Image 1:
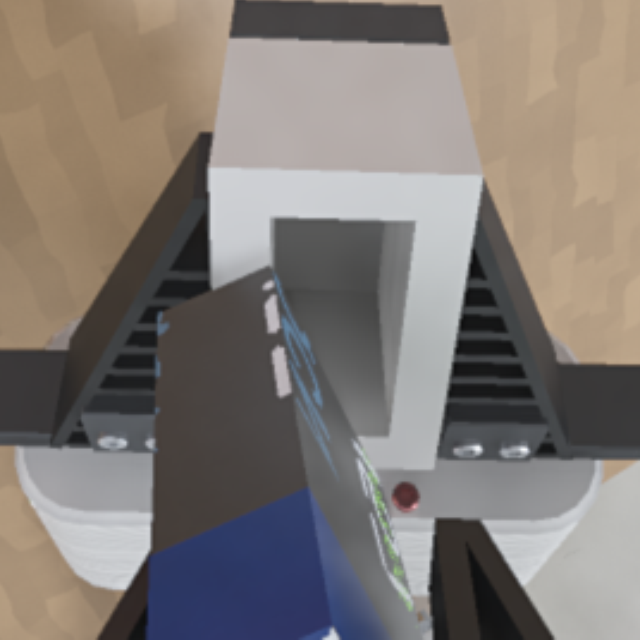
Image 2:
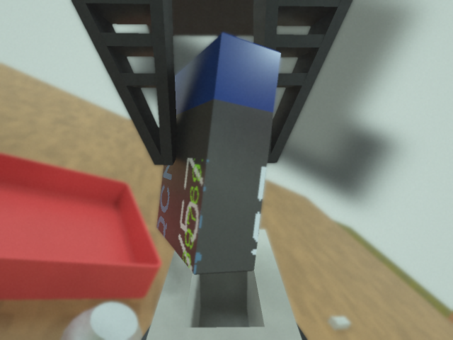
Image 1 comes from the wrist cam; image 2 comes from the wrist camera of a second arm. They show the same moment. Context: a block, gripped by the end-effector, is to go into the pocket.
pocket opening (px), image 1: (334, 336)
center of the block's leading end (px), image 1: (276, 402)
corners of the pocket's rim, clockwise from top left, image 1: (269, 216), (416, 220), (389, 437), (265, 434)
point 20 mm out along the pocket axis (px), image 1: (338, 498)
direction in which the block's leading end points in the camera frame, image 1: [-0.14, -0.33, 0.93]
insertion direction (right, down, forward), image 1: [0.00, -0.53, 0.85]
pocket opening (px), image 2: (223, 272)
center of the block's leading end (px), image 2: (196, 246)
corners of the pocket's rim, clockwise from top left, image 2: (198, 238), (248, 238), (264, 326), (183, 327)
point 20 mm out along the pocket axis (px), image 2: (223, 194)
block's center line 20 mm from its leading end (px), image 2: (206, 161)
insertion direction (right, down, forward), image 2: [0.00, 0.97, 0.25]
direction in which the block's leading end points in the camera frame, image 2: [-0.12, 0.99, 0.03]
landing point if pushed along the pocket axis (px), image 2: (197, 276)
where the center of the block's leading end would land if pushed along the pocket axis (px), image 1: (278, 345)
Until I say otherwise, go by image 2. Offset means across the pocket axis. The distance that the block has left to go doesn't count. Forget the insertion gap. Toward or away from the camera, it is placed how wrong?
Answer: Too much toward the camera
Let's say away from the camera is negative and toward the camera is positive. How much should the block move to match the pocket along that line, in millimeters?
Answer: -1.3 mm
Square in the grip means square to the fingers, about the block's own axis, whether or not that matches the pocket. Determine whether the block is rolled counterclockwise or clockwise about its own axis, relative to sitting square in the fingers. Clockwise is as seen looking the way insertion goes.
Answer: counterclockwise
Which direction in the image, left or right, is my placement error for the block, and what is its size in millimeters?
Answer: Left, 6.4 mm
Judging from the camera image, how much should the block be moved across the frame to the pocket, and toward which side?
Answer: 6.4 mm toward the right
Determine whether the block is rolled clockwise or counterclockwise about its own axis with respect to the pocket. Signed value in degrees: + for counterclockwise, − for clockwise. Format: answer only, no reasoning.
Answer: 23.9
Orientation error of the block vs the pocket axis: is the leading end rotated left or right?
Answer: left
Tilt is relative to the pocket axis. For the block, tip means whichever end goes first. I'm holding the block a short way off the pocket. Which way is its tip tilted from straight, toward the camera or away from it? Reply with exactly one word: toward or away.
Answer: toward
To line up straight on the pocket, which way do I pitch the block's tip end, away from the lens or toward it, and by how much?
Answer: Away from the lens, 12.5°
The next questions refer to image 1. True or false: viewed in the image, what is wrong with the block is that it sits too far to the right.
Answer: False
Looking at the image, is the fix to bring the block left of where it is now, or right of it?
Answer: The fix is to bring it right.
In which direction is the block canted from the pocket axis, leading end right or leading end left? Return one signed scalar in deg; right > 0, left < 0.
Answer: -7.5
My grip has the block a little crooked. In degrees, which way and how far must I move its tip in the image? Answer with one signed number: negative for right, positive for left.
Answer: -7.5°
